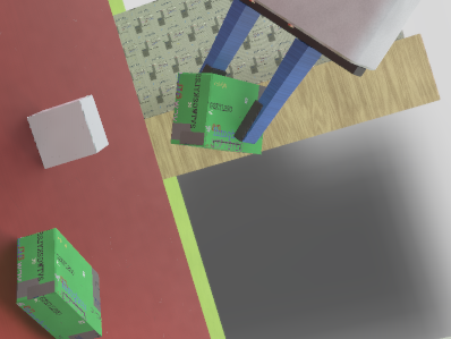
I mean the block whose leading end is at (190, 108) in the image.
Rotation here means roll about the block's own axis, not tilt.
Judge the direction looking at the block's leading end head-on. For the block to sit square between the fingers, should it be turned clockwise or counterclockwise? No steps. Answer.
clockwise
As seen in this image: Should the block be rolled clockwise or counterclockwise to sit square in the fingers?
clockwise
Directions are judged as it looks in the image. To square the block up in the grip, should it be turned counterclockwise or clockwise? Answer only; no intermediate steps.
clockwise
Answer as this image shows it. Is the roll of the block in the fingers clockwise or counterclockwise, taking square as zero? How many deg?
counterclockwise, 29°
